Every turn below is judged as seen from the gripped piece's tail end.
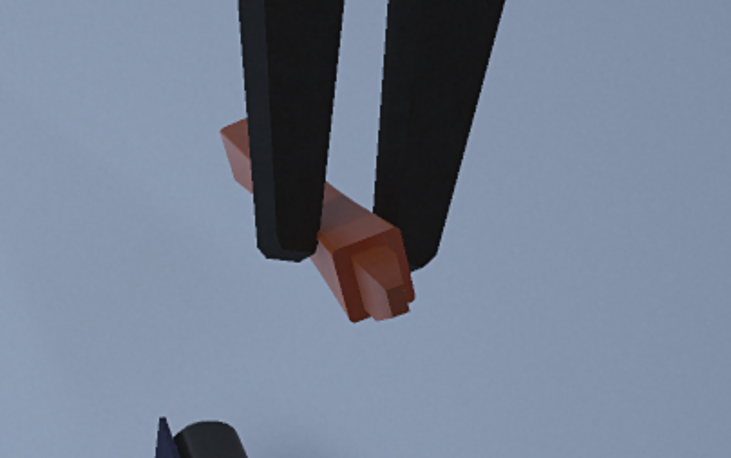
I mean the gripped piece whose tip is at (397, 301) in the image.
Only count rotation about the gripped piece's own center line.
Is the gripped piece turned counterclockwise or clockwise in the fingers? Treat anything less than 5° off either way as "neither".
clockwise
